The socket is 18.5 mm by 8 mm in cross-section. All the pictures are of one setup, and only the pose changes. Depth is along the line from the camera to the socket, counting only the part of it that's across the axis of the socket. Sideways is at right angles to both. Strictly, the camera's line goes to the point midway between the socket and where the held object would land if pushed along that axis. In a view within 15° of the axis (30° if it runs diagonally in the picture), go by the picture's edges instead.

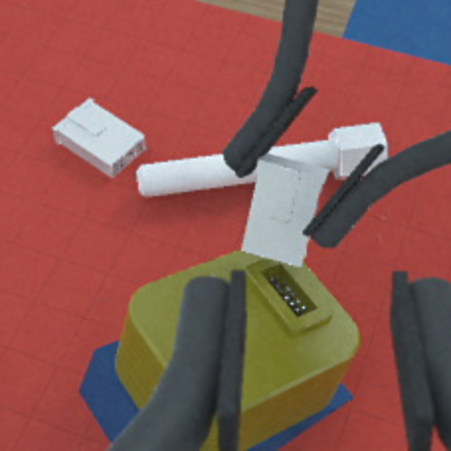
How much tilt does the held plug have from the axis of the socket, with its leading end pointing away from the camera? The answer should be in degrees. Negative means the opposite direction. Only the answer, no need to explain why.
-21
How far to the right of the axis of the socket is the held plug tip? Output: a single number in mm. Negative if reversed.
-8
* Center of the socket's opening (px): [288, 289]
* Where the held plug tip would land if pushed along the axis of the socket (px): [269, 265]
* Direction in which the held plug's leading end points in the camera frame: [-0.21, 0.93, 0.30]

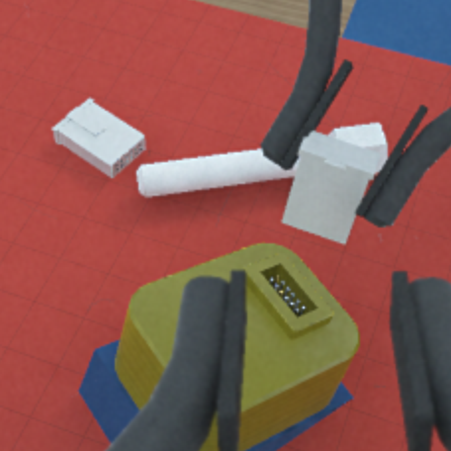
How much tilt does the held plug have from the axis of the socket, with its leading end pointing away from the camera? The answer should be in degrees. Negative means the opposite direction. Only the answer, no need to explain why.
6
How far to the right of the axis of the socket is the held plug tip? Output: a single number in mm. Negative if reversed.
0
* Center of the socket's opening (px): [288, 289]
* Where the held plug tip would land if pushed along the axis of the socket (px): [288, 289]
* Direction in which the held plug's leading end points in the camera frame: [-0.17, 0.69, 0.70]

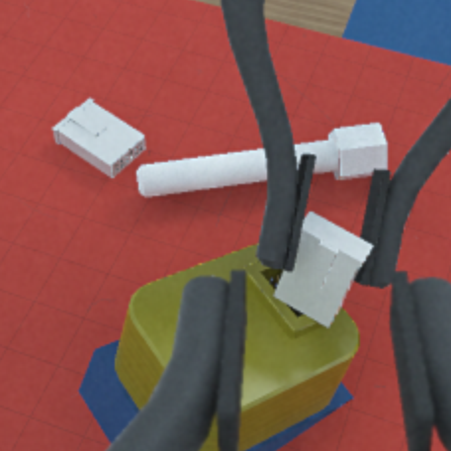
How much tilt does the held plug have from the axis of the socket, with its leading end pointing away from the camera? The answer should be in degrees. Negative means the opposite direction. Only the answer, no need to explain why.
0
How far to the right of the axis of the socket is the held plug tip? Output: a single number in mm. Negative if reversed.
6
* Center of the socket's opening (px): [288, 289]
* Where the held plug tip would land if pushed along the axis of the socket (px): [305, 304]
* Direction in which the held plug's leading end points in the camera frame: [-0.25, 0.74, 0.62]

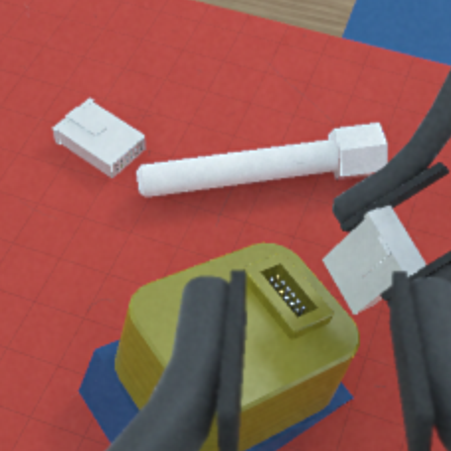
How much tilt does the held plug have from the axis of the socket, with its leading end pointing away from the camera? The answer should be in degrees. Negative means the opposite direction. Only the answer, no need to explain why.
11
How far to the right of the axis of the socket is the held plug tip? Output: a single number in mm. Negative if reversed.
14
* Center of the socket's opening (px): [288, 289]
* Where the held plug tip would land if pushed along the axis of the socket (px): [337, 303]
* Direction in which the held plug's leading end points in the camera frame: [-0.39, 0.50, 0.77]

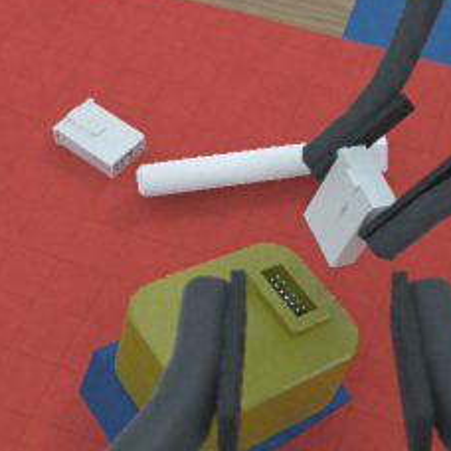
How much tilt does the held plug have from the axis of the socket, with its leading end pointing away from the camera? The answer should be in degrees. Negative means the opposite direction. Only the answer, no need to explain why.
5
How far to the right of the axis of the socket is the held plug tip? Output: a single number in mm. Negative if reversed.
4
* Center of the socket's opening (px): [288, 289]
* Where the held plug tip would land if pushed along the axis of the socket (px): [306, 288]
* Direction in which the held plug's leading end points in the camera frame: [-0.32, 0.64, 0.70]

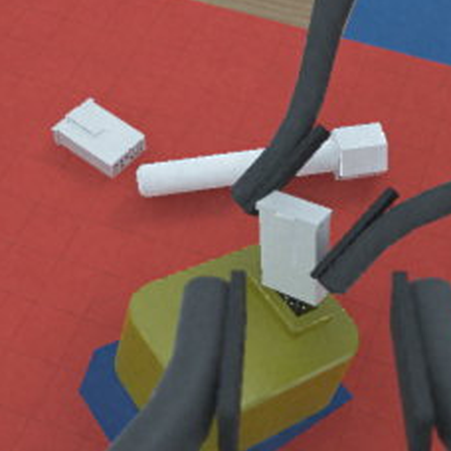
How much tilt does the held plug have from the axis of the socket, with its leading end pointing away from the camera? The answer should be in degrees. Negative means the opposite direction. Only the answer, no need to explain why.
-4
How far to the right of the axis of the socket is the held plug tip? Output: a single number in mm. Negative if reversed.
2
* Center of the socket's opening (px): [288, 289]
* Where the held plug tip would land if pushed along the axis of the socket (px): [292, 295]
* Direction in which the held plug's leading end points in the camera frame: [0.03, 0.85, 0.52]

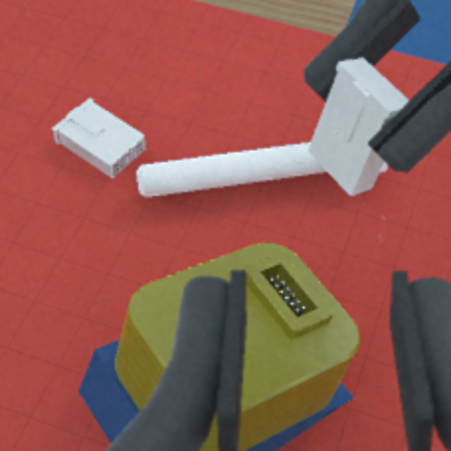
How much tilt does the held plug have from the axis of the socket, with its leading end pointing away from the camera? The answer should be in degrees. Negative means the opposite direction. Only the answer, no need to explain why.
0
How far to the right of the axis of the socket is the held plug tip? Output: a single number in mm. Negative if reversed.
0
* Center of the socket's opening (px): [288, 289]
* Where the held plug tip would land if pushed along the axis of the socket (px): [288, 289]
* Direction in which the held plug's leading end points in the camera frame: [-0.25, 0.74, 0.63]

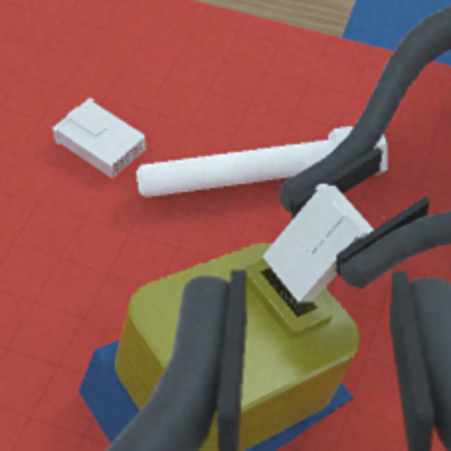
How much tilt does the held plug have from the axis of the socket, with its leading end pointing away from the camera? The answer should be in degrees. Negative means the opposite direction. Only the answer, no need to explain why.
-21
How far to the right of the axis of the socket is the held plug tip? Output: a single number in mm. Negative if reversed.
-2
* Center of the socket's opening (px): [288, 289]
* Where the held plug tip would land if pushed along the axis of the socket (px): [285, 283]
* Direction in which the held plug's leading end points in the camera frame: [-0.59, 0.74, 0.32]
